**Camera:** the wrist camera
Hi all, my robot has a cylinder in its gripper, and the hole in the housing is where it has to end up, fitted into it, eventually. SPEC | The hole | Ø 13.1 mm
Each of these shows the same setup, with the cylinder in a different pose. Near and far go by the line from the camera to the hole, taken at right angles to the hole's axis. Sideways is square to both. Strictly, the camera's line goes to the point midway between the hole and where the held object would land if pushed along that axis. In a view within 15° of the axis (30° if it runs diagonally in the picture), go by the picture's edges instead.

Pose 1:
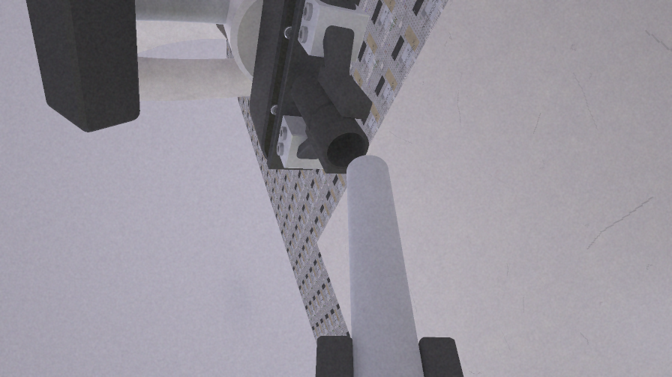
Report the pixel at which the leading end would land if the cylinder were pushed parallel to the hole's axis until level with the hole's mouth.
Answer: [353, 149]
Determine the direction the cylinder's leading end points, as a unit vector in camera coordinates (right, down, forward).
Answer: [0.00, -0.65, 0.76]

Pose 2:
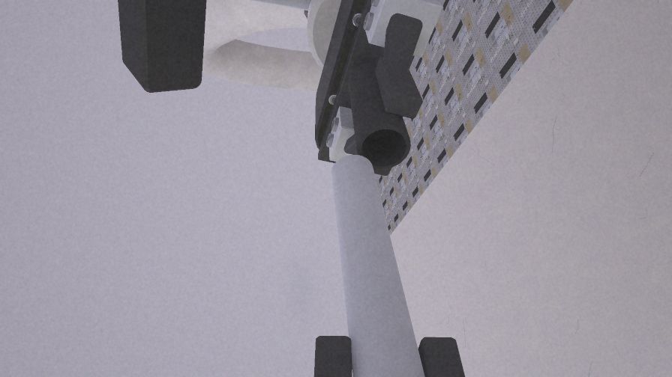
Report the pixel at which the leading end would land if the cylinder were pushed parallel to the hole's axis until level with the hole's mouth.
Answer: [351, 168]
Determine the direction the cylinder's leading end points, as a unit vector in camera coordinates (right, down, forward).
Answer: [-0.08, -0.65, 0.76]

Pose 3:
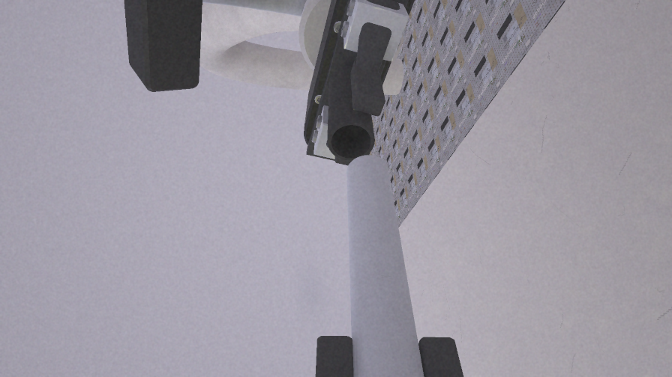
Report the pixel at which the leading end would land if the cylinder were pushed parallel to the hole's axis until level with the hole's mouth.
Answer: [364, 143]
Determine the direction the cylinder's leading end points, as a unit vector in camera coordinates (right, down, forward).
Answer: [0.00, -0.65, 0.76]
